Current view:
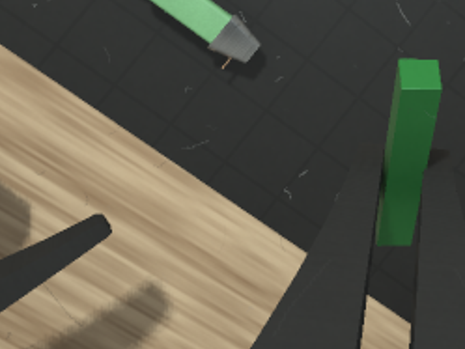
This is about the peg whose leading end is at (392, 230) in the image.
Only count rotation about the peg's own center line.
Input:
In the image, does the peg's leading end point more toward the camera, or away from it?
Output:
away
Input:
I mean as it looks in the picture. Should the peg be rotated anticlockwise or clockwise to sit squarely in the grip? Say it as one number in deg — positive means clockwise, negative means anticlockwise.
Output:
+8.6
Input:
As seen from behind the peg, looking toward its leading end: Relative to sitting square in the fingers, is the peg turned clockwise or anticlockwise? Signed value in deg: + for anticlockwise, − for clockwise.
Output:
+8.6
